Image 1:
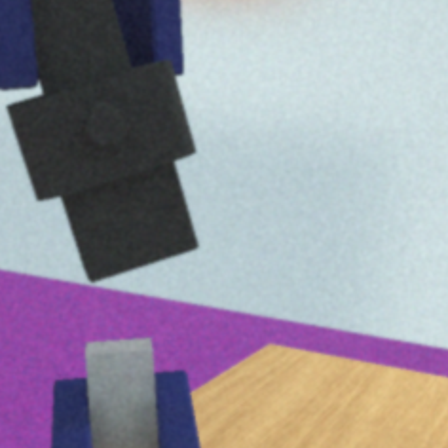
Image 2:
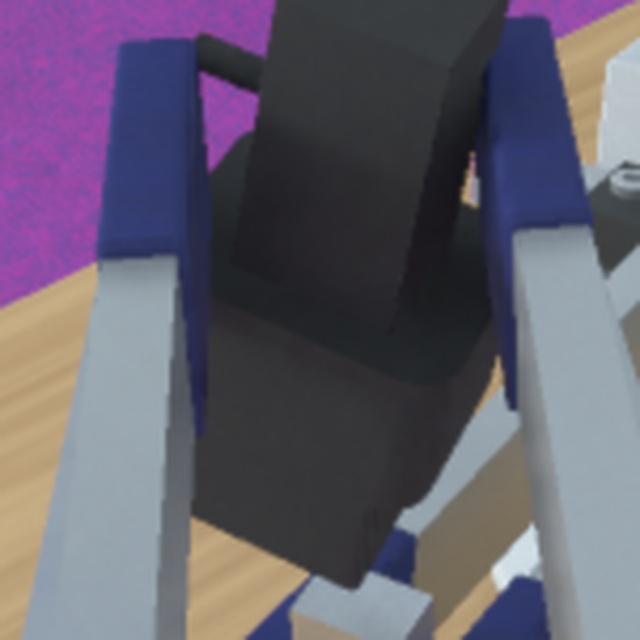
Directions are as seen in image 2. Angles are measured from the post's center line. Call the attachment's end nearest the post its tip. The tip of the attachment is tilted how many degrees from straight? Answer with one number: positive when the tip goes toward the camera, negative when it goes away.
-7°
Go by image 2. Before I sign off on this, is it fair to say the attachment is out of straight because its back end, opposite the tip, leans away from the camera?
No
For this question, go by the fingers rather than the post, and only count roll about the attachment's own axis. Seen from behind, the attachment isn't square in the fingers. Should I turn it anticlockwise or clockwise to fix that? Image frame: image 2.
anticlockwise
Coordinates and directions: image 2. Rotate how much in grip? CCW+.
+28°
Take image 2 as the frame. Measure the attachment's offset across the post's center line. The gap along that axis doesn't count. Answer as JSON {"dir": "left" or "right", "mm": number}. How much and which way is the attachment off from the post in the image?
{"dir": "left", "mm": 4.8}
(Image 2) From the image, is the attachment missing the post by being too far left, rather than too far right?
Yes
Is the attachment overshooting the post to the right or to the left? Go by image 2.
left
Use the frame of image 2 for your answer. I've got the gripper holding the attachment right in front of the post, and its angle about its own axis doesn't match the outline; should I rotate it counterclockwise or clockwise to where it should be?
Rotate it 6° clockwise.
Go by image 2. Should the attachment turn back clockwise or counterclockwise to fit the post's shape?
clockwise
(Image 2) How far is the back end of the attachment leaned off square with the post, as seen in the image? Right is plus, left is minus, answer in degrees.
11°
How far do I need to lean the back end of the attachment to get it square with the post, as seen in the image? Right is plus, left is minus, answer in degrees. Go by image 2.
-11°
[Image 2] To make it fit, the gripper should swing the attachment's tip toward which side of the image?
Right
